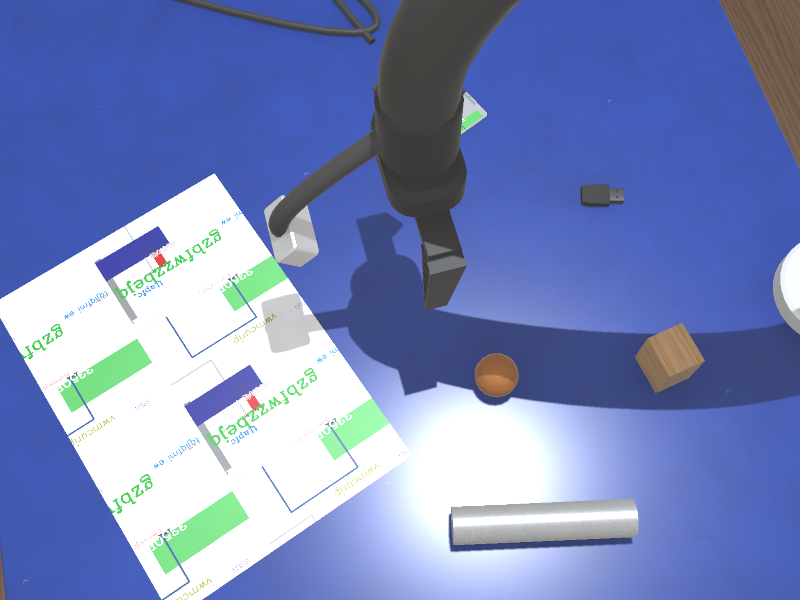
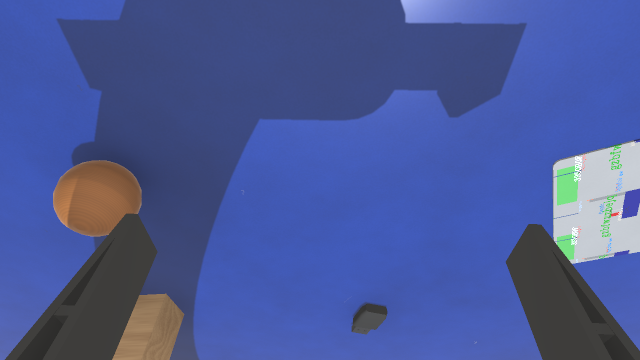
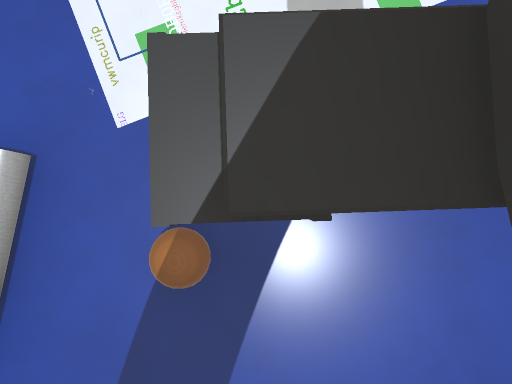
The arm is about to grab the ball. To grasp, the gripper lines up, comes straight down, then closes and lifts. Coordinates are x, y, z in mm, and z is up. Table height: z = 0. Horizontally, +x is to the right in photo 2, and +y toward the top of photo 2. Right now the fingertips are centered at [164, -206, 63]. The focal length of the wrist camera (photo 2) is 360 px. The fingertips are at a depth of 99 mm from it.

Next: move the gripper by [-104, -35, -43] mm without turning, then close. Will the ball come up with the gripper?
Yes
